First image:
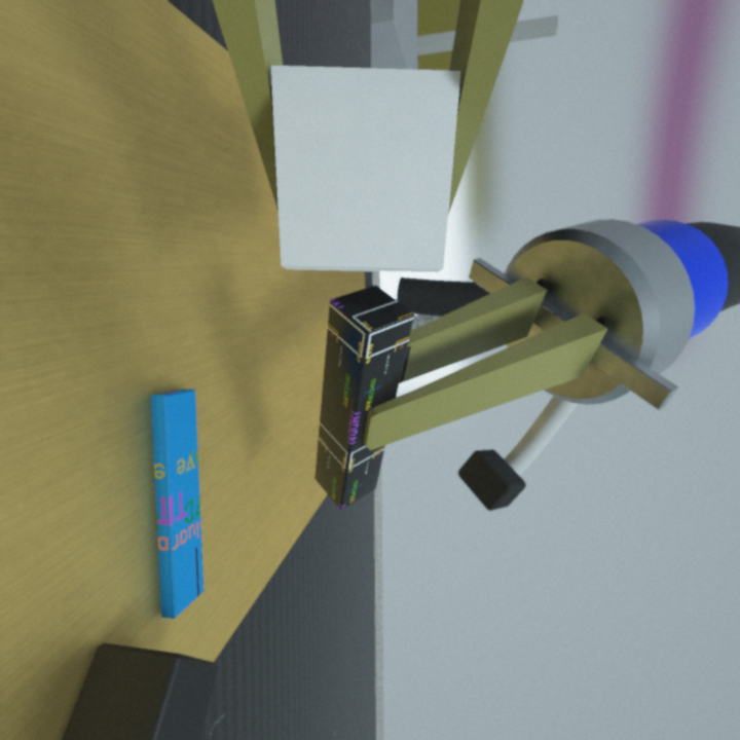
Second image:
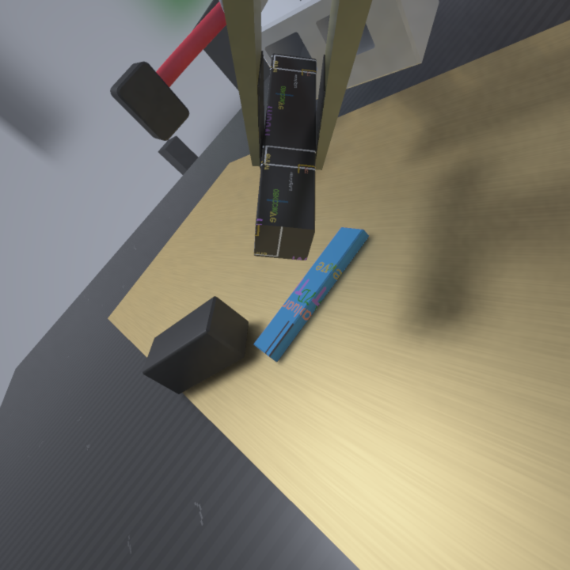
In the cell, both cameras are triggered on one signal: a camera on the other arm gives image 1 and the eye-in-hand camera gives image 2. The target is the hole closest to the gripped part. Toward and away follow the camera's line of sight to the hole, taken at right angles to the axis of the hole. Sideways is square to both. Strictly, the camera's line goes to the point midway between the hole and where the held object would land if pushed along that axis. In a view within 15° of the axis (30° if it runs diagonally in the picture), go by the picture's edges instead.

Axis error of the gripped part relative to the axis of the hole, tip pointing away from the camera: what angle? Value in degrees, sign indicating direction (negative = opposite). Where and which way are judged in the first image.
-16

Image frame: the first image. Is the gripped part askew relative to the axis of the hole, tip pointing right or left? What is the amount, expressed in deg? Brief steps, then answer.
Tip at [372, 307]
50 mm back along its center line: [354, 422]
If it were straight, that would be at [368, 449]
The difference has a component of 15.0 px left
At about 2.86 px/mm, that's 15.0 / 2.86 = 5.2 mm
Its rear end leans asin(5.2 / 50) = 6° that way, so its tip points right
Final answer: right, 6 degrees

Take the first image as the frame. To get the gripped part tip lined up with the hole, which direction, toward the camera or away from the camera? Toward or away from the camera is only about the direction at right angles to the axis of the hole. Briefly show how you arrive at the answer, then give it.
The first image: tip at [372, 307], hole at [374, 260]
The second image: tip at [291, 77], hole at [291, 59]
Let g be the gap along the axis, d the offset away from the first image's camera, and s the offset to the right in the first image
s ≈ -0.3 mm
In the first image it looks 13.5 mm out along the axis: 0.98 g - 0.21 d = 13.5
In the second image it looks 3.6 mm across the axis (right is positive): 0.52 d - 0.85 s = 3.6
Solving: g = 15.2 mm, d = 6.4 mm
Final answer: toward
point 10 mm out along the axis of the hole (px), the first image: [373, 296]
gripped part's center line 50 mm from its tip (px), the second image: [287, 163]
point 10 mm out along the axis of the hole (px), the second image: [284, 73]
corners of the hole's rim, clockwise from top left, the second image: [263, 47], [297, 31], [318, 70], [286, 83]
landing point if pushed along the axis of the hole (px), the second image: [302, 54]
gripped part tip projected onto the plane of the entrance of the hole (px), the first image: [373, 255]

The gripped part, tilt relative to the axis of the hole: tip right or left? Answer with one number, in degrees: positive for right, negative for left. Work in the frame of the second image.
-13

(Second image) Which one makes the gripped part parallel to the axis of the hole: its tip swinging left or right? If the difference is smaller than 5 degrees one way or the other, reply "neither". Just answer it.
right

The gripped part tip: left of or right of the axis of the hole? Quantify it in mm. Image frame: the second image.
right, 3.6 mm

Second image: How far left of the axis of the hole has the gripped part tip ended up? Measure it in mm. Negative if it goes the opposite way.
-3.6
